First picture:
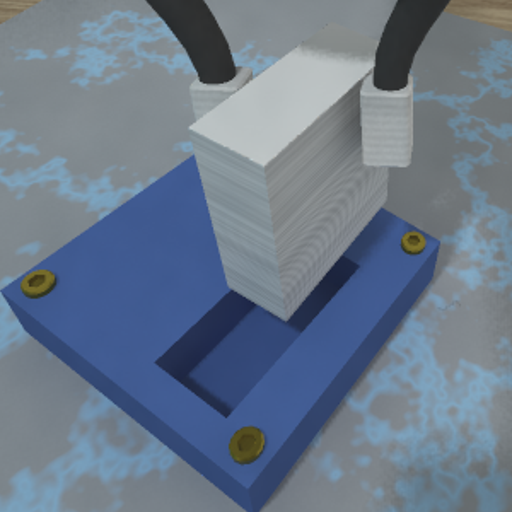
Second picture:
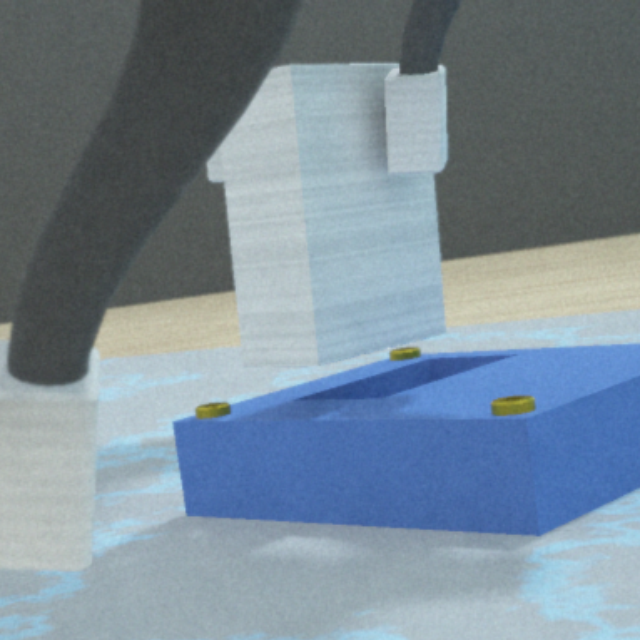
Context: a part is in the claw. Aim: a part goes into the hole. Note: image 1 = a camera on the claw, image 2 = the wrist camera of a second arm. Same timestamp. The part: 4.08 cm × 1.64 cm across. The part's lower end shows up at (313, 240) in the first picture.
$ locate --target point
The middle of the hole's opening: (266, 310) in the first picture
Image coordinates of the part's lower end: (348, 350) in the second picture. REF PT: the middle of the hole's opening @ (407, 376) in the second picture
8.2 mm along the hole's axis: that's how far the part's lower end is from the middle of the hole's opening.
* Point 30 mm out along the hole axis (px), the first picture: (258, 232)
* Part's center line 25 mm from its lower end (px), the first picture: (308, 172)
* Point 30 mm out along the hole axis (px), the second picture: (388, 220)
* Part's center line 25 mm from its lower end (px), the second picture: (335, 213)
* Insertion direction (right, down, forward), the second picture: [0.15, 0.98, 0.15]
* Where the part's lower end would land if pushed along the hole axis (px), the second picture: (353, 393)
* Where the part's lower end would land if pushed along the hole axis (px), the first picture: (313, 260)

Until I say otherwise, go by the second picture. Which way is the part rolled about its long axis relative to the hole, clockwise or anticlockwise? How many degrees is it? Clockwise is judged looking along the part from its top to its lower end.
3 degrees anticlockwise

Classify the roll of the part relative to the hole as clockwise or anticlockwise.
Anticlockwise

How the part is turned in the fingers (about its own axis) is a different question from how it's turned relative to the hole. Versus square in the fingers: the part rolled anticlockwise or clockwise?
Clockwise

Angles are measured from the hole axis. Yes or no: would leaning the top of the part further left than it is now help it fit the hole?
yes

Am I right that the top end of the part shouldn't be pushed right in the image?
Yes

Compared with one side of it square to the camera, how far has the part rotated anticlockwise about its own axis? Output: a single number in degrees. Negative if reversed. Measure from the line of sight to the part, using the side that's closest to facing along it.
-35

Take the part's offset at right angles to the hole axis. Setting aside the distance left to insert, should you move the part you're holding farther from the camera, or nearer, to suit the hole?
Farther

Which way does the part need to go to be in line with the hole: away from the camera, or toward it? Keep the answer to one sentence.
It needs to go away from the camera.

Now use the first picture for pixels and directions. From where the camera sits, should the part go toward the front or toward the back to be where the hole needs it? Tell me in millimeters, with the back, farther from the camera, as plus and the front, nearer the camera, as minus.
-12 mm

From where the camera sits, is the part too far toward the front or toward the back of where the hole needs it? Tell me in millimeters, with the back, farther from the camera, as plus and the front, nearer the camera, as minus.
+12 mm
